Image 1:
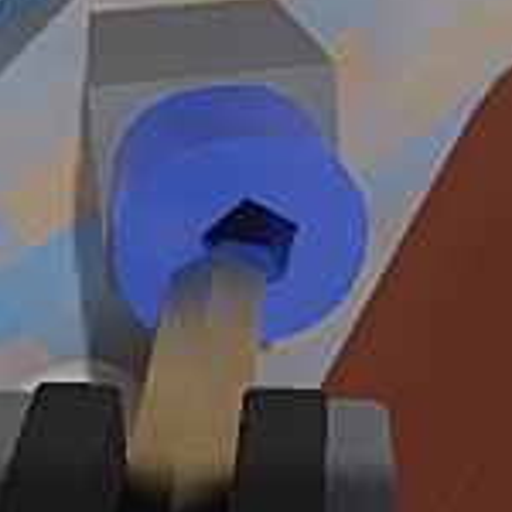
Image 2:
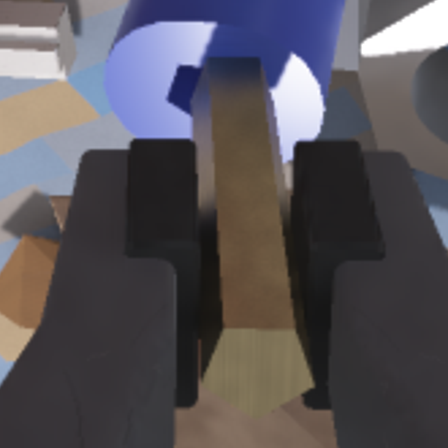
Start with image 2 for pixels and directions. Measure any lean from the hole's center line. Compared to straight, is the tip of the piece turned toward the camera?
No
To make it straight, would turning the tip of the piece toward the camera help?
Yes
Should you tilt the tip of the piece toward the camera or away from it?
toward
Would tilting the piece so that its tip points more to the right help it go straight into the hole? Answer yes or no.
yes
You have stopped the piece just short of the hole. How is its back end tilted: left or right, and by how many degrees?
Right, 9°
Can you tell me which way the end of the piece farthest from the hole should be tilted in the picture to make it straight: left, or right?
Left
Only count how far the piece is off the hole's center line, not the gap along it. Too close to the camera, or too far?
Too close.
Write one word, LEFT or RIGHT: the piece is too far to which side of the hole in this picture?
RIGHT
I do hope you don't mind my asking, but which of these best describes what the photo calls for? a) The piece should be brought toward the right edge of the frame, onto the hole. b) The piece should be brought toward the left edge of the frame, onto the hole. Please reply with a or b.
b
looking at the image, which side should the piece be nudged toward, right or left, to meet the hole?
left
